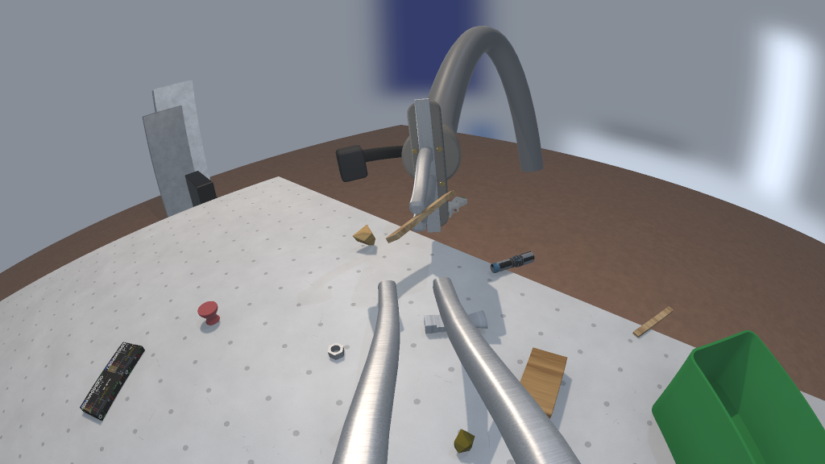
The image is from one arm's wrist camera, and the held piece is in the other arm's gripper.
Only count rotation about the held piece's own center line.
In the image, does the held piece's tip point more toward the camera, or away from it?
toward
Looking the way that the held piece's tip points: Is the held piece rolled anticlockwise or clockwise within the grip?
clockwise
